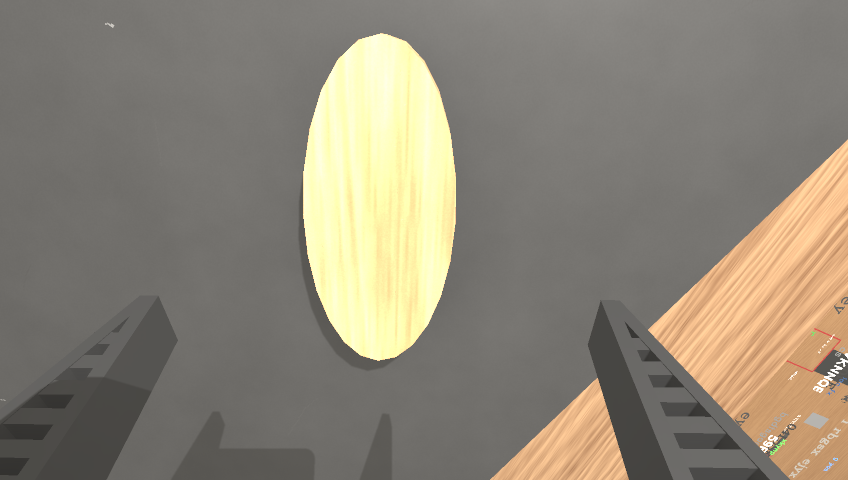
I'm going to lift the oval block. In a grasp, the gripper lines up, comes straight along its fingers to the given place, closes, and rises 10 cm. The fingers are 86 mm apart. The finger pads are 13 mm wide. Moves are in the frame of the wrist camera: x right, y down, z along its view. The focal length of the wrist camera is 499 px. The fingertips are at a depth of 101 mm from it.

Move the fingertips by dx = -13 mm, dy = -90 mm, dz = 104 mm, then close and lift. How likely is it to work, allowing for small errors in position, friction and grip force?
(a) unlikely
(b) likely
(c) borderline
c

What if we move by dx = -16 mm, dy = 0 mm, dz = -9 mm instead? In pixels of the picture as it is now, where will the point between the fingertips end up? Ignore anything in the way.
(289, 329)

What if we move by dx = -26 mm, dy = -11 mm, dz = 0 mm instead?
(252, 265)

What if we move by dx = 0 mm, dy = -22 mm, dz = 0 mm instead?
(380, 212)

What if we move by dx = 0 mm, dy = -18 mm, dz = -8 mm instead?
(377, 229)
